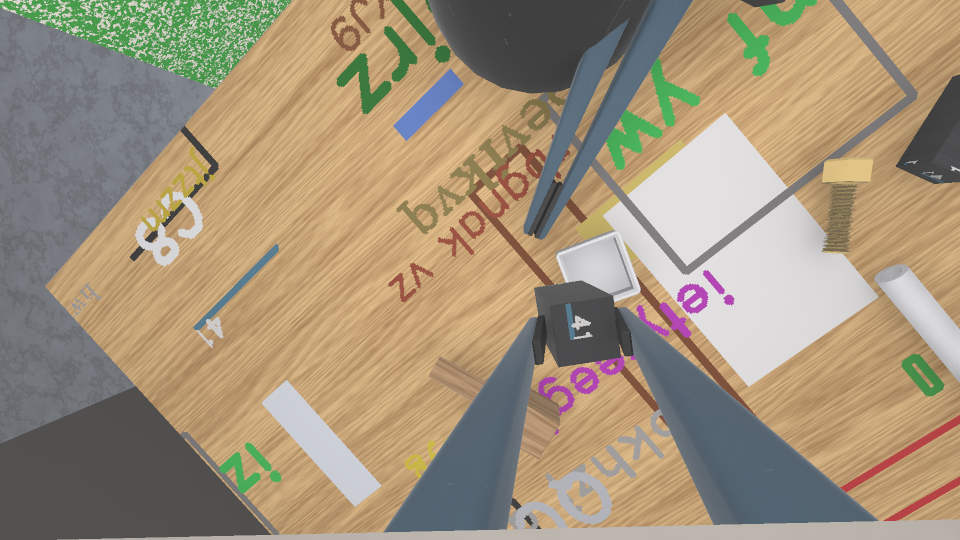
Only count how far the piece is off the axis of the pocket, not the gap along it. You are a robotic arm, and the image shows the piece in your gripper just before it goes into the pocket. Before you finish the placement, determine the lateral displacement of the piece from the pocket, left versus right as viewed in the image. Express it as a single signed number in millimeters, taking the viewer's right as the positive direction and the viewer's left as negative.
-18.2 mm
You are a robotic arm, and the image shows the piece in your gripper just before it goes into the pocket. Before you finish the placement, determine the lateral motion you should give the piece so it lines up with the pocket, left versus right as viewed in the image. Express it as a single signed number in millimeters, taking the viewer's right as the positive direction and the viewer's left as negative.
+18.2 mm
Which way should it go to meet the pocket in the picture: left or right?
Right
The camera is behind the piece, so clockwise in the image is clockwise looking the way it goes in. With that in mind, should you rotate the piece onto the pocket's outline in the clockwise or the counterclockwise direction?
Rotate it in the counterclockwise direction.
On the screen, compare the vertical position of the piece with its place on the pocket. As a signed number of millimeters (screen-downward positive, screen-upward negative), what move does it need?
-7.4 mm
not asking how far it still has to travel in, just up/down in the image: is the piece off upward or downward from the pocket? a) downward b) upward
a
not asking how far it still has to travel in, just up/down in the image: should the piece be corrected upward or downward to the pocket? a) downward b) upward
b
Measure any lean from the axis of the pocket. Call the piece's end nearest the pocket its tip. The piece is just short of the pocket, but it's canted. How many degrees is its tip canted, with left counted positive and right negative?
+8°
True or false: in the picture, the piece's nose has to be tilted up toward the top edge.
True
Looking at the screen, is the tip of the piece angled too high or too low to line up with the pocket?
Too low
